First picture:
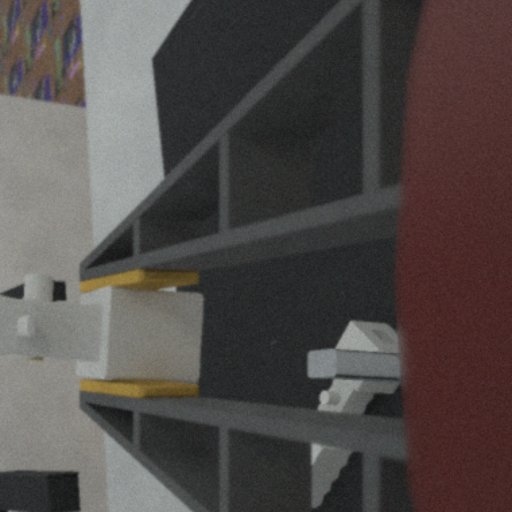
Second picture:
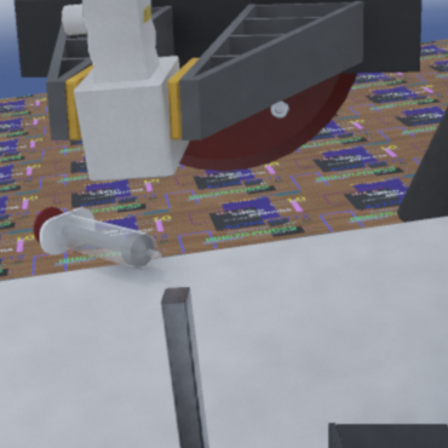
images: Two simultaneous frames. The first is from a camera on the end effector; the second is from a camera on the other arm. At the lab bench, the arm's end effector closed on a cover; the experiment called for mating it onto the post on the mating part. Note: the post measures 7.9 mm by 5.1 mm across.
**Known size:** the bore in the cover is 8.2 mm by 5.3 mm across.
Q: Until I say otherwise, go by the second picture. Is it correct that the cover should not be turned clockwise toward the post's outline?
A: Yes
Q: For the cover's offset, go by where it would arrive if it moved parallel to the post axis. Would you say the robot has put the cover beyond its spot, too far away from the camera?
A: No
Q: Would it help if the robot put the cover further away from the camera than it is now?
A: Yes
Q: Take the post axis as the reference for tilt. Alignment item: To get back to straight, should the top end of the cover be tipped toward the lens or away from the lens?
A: The top end should be tipped 4.5° away from the lens.
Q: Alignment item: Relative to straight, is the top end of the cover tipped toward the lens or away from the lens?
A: The top end is tipped 4.5° toward the lens.
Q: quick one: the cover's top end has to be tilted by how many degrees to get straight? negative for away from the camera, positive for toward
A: -4.5°
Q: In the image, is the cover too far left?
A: Yes
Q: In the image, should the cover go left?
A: No
